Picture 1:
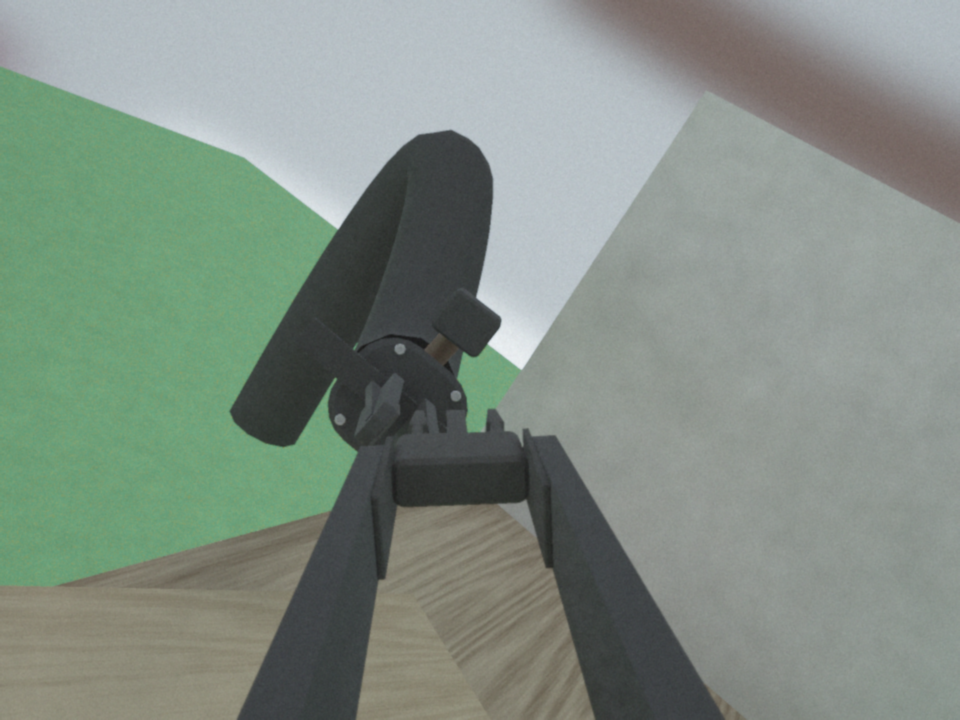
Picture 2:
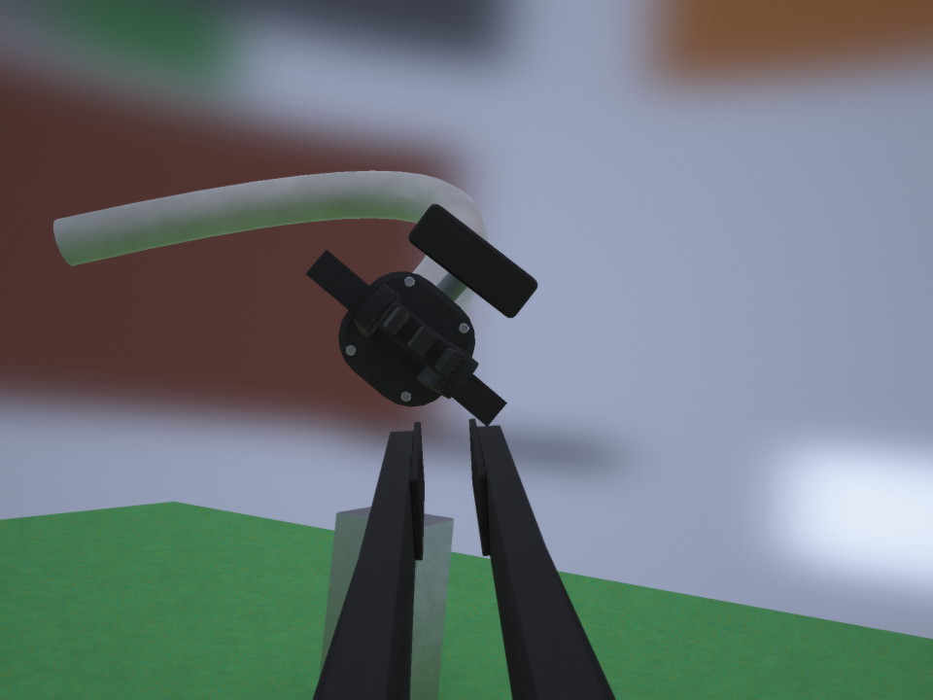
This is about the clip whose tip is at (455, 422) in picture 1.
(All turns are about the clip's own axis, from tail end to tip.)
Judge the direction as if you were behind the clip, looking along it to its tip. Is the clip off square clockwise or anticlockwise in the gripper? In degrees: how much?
Clockwise, 2°
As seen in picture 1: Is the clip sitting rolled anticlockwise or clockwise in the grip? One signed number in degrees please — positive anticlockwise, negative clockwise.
-2
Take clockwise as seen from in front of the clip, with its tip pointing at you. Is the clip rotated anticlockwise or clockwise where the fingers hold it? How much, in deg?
Anticlockwise, 2°
